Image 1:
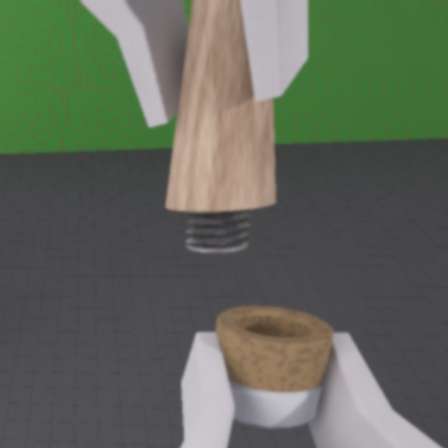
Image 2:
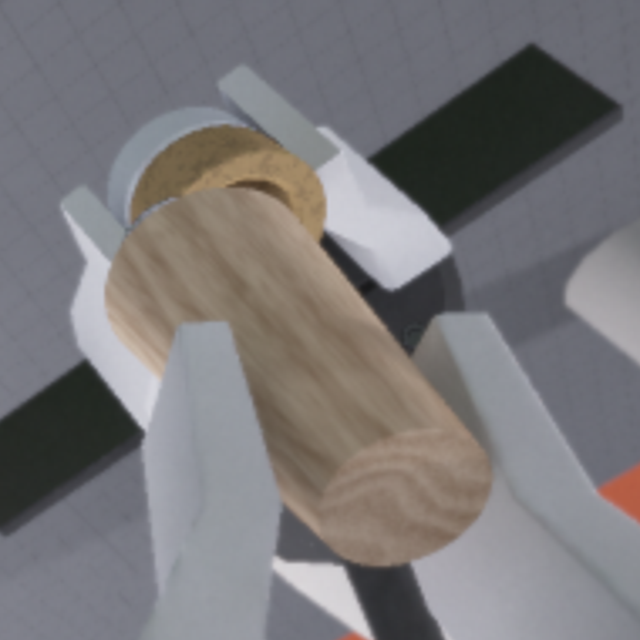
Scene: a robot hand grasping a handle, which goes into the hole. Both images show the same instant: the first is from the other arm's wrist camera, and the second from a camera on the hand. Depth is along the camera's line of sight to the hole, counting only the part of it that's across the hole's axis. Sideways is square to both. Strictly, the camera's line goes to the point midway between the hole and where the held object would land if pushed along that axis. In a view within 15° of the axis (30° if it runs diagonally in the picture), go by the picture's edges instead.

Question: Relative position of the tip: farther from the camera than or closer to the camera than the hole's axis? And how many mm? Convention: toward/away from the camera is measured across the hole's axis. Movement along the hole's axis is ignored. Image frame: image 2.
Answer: Closer, 18.0 mm
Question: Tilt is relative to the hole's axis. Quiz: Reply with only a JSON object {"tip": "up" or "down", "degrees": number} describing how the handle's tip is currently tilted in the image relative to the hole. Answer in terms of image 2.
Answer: {"tip": "up", "degrees": 2}
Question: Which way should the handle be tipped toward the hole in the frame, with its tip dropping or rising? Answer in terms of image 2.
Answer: dropping
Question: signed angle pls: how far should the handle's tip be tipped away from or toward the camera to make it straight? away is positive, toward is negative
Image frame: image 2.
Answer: -3°
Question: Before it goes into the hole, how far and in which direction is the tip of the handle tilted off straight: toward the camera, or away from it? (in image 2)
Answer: 3° away from the camera
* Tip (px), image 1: (216, 247)
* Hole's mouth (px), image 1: (272, 323)
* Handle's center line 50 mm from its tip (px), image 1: (227, 37)
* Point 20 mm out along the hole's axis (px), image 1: (286, 244)
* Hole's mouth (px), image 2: (244, 230)
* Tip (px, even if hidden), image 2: (173, 246)
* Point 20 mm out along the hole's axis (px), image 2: (313, 286)
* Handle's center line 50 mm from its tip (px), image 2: (353, 443)
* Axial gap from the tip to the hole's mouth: 15.6 mm
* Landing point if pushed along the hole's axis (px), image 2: (129, 205)
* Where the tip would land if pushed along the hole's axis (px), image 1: (209, 301)
